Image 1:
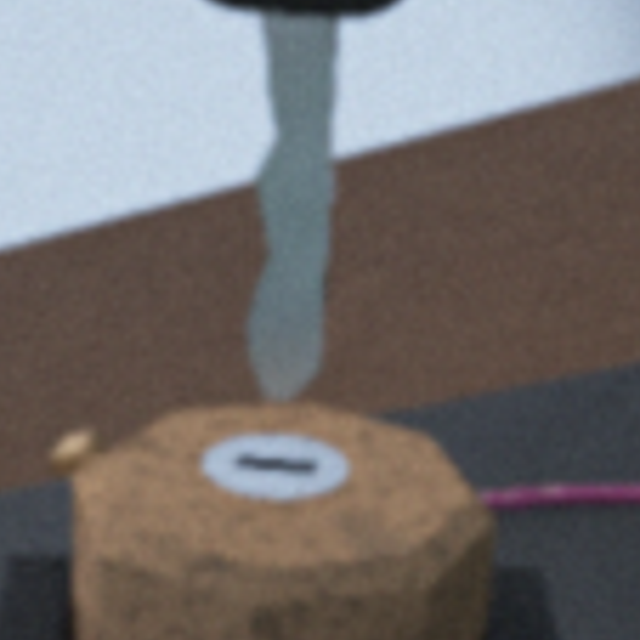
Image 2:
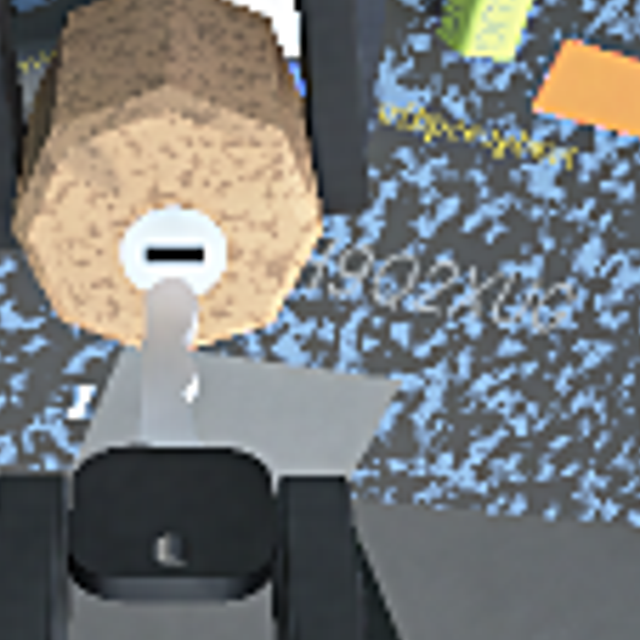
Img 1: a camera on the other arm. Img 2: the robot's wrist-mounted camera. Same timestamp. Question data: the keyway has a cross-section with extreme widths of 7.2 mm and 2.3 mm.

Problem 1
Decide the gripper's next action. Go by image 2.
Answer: It's lined up and straight, so push it straight in.
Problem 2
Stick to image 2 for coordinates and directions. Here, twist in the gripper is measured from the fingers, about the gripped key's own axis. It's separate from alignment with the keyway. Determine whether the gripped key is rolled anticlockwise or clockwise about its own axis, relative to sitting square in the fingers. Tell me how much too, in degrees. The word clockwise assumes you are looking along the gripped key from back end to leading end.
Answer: Unclear from this view: probably between 11.0° clockwise and 16.0° anticlockwise. I'd look again from closer, or from another side.
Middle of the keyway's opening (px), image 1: (275, 465)
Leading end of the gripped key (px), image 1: (279, 395)
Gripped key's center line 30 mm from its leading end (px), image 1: (295, 50)
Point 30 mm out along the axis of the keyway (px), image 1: (291, 132)
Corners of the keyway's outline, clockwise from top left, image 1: (237, 456), (317, 463), (314, 474), (233, 467)
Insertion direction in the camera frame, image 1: [-0.04, 0.92, 0.39]
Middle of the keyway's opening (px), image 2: (174, 253)
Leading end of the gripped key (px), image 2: (174, 283)
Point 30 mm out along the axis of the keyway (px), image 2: (173, 401)
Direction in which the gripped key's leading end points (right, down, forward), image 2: [-0.02, -0.59, 0.81]
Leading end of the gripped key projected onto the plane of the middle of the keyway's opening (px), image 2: (174, 253)
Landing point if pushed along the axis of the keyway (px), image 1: (275, 465)
